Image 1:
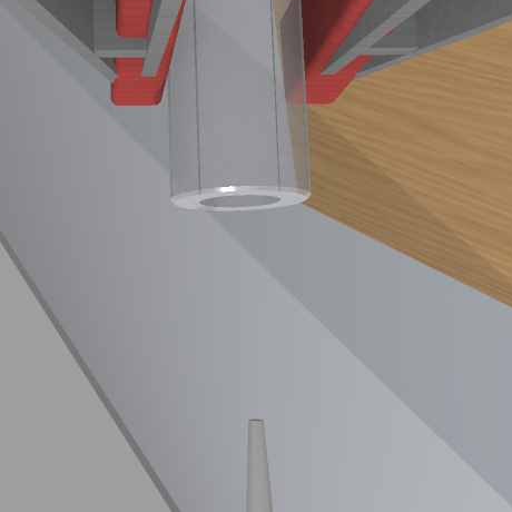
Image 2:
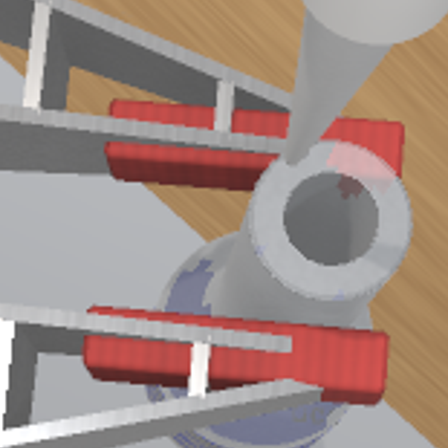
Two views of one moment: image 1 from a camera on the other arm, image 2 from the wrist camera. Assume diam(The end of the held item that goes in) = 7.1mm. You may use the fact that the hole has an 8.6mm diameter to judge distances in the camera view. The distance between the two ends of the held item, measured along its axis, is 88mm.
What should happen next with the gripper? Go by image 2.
Shift the held item 6 mm to the right. Then slide it straight in.
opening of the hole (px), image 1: [239, 201]
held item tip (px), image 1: [256, 420]
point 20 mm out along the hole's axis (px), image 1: [246, 393]
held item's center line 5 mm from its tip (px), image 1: [258, 474]
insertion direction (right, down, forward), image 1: [-0.01, -0.99, 0.14]
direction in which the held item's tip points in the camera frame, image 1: [-0.01, -0.99, 0.14]
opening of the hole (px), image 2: [331, 218]
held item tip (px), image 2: [293, 157]
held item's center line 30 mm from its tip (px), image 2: [340, 46]
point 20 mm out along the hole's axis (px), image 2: [361, 166]
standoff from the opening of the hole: 22 mm
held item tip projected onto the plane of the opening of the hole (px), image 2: [268, 215]
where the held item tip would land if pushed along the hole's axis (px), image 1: [247, 192]
